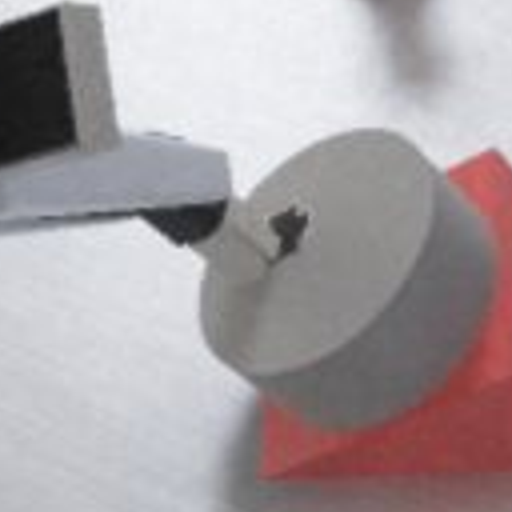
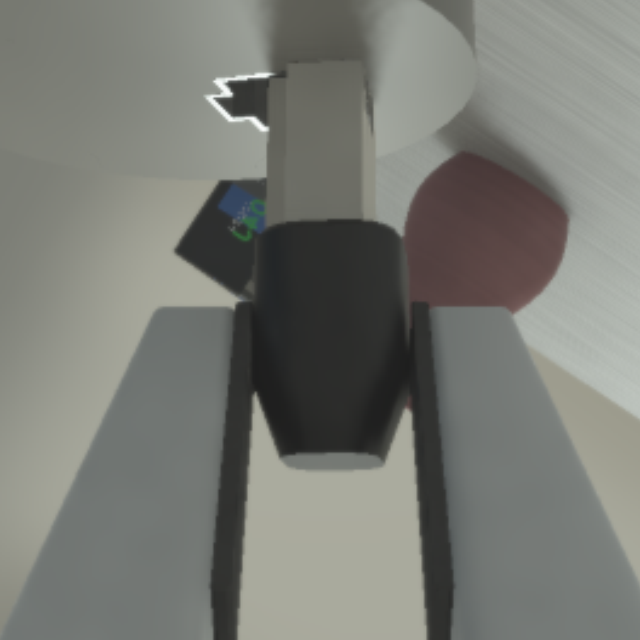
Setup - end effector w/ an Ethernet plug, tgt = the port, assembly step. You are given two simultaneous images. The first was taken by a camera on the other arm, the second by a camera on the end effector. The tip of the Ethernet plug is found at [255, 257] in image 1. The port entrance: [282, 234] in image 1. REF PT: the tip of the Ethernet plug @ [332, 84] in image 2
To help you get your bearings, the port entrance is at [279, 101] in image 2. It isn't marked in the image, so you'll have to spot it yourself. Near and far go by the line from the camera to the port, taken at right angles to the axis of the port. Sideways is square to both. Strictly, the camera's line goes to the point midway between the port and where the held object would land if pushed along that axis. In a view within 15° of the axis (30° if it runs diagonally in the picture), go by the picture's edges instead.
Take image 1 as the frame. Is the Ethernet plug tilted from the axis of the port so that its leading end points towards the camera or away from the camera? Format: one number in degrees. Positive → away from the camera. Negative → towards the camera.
0

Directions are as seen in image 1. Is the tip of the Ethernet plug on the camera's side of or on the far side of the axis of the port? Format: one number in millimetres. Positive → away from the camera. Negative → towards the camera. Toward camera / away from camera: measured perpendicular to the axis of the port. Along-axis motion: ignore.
1.4

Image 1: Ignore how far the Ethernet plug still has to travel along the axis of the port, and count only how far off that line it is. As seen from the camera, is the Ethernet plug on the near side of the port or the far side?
far

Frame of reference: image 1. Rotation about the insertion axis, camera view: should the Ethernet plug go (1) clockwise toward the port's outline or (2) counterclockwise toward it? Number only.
2

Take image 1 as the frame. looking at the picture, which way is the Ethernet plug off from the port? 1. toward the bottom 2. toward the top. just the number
1

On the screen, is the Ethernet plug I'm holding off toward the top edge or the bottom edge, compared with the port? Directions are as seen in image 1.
bottom

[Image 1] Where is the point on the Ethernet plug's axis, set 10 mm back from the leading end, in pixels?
[220, 227]

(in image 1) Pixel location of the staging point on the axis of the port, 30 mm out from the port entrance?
[174, 139]

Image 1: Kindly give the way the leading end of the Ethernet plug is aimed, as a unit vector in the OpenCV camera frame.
[0.51, 0.49, 0.70]

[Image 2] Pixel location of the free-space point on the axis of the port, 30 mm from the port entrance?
[273, 429]

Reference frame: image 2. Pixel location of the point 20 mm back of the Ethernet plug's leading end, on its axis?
[332, 301]

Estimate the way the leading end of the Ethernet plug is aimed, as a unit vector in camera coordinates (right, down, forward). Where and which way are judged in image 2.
[0.00, -0.90, 0.44]

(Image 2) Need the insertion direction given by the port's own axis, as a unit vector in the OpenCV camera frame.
[0.00, -0.90, 0.44]

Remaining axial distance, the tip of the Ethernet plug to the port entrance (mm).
0.1 mm

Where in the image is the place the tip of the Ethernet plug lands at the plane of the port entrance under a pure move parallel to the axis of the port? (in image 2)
[332, 83]

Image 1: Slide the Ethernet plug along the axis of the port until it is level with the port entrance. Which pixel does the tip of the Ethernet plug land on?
[256, 257]

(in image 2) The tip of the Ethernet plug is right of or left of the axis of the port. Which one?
Right
